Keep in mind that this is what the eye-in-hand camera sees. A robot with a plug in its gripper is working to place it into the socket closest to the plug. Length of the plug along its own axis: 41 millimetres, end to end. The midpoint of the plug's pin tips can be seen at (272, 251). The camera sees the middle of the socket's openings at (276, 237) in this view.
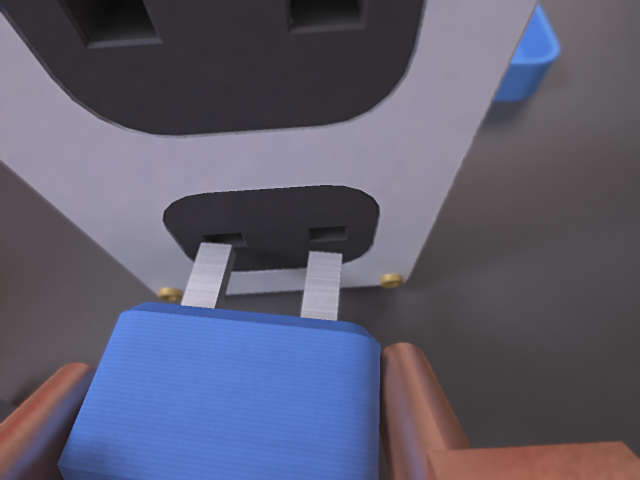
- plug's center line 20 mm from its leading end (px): (251, 352)
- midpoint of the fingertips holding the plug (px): (245, 394)
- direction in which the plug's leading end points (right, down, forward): [0.12, -0.83, 0.54]
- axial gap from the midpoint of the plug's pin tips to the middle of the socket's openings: 4.2 mm
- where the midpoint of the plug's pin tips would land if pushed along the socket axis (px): (272, 233)
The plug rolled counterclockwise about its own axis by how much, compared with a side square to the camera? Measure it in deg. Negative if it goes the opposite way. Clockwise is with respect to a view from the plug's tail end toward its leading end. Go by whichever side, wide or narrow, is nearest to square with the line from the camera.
14
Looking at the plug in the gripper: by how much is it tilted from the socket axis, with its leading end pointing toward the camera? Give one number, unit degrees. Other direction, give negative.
-1
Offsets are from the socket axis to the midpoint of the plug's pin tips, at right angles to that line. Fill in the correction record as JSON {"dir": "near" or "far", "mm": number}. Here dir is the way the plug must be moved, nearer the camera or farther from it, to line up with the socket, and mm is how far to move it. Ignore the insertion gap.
{"dir": "far", "mm": 1.8}
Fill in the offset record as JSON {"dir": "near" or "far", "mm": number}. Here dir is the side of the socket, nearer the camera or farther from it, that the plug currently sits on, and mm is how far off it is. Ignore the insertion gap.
{"dir": "near", "mm": 1.8}
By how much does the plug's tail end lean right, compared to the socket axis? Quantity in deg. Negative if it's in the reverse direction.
-10
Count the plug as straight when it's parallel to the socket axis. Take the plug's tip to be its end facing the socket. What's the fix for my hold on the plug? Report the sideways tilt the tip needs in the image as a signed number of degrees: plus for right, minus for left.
-10°
